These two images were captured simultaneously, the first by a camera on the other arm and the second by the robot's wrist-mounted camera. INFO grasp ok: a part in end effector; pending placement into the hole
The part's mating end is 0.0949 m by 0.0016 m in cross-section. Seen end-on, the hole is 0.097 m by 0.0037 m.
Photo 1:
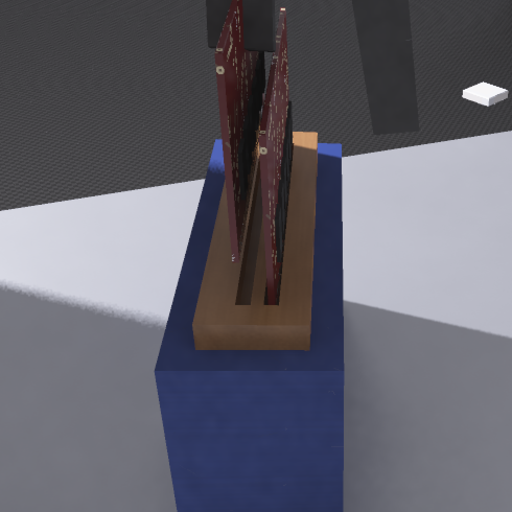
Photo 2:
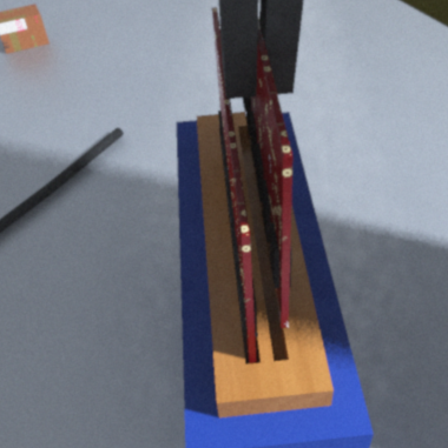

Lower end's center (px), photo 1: (251, 174)
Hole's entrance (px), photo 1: (256, 211)
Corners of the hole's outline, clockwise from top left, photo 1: (261, 142), (272, 142), (250, 303), (235, 303)
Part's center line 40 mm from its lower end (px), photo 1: (241, 27)
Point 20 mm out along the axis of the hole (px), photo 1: (252, 145)
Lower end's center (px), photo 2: (260, 190)
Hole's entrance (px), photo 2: (258, 220)
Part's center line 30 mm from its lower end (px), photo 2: (258, 98)
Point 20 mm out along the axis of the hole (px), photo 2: (257, 168)
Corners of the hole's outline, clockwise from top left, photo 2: (238, 126), (248, 126), (288, 358), (273, 359)
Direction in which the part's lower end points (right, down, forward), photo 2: [0.04, 0.66, 0.75]
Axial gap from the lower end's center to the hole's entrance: 11 mm
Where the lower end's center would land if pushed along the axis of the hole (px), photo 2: (261, 219)
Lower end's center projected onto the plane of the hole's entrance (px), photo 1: (253, 211)
